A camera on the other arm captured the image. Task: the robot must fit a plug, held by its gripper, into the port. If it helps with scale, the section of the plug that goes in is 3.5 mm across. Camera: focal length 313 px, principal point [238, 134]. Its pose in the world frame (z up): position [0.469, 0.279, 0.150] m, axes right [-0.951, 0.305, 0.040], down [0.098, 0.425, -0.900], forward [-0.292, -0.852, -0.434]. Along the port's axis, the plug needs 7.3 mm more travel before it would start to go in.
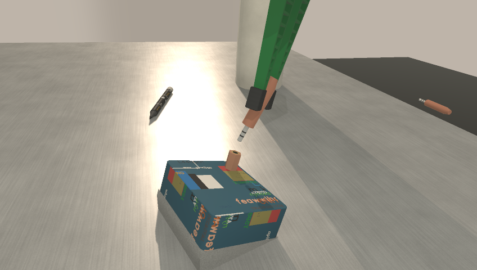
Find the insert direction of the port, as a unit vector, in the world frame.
[0.28, 0.08, -0.96]
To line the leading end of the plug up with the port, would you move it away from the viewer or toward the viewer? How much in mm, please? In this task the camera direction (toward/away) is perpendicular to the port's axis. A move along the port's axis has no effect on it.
Hard to tell from this view: somewhere between 10 mm toward and 0 mm. A closer look or another angle would help.
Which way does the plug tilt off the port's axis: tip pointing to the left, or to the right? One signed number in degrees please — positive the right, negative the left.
-12
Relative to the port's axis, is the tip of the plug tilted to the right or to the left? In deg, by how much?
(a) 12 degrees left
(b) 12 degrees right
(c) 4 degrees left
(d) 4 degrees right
a
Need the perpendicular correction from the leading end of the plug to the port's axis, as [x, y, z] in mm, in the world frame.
[2.7, 6.2, 1.3]
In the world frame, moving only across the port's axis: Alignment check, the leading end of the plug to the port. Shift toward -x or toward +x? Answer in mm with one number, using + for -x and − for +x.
-3
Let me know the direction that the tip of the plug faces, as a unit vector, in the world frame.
[0.45, 0.00, -0.89]
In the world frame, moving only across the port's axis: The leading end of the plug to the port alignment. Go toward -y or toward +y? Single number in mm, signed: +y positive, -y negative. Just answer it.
6
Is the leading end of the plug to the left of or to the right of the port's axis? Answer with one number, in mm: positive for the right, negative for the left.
0
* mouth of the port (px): [235, 152]
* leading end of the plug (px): [239, 140]
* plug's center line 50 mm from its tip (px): [271, 82]
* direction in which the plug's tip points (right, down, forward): [-0.47, 0.85, 0.25]
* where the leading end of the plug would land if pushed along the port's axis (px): [236, 149]
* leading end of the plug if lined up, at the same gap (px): [238, 143]
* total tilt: 12 degrees
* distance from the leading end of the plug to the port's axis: 7 mm
